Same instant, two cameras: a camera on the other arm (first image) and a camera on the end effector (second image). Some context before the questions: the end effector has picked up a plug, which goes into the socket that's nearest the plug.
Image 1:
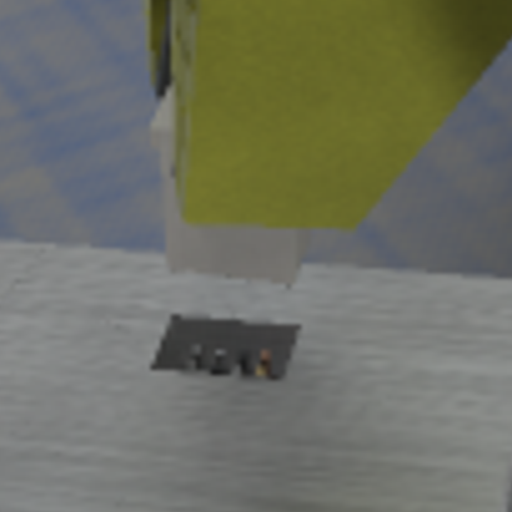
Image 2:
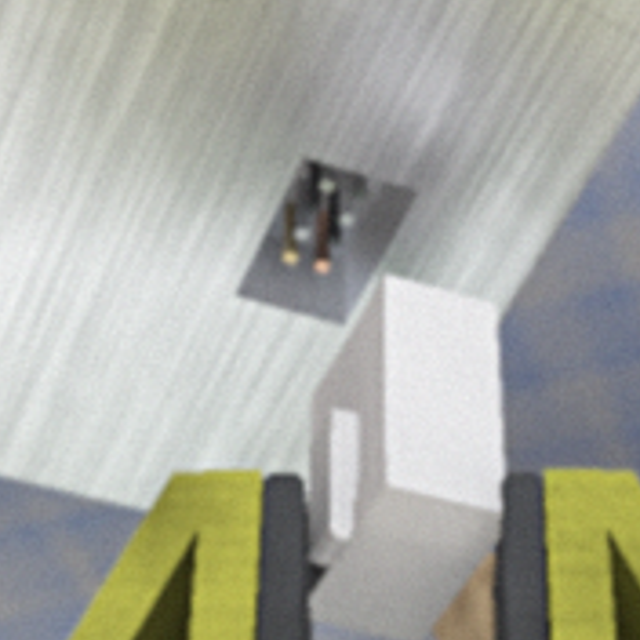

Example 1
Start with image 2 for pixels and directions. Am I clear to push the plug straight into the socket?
Not yet. Tilt the plug's rear end 4° to the near side, pivoting on its leading end. Shift the plug 4.3 mm left and 2.3 mm to the near side. Then guide it straight in.
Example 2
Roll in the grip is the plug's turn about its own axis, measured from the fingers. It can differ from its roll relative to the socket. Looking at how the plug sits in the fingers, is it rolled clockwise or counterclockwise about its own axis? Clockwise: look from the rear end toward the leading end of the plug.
clockwise
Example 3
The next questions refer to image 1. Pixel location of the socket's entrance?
(226, 346)
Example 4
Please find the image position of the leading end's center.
(239, 256)
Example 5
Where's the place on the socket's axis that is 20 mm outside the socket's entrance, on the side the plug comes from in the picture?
(202, 155)
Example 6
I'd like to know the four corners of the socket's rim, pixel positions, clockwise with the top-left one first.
(171, 314), (301, 325), (283, 380), (150, 368)
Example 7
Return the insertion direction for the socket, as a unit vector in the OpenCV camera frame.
[0.08, 0.84, 0.53]
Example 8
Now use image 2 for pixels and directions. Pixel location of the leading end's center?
(401, 347)
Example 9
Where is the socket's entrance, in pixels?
(324, 244)
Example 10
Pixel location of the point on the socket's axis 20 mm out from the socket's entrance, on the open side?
(322, 515)
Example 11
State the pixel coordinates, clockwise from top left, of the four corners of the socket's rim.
(302, 156), (420, 191), (344, 326), (232, 295)
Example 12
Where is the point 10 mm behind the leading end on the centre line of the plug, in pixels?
(402, 490)
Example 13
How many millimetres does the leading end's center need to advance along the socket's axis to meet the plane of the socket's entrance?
5.9 mm
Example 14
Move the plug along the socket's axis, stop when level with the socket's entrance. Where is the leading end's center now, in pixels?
(399, 273)
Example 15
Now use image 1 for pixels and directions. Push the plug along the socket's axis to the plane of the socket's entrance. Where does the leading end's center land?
(246, 310)
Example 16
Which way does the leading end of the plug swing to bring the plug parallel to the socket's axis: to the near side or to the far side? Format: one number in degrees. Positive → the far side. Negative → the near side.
0
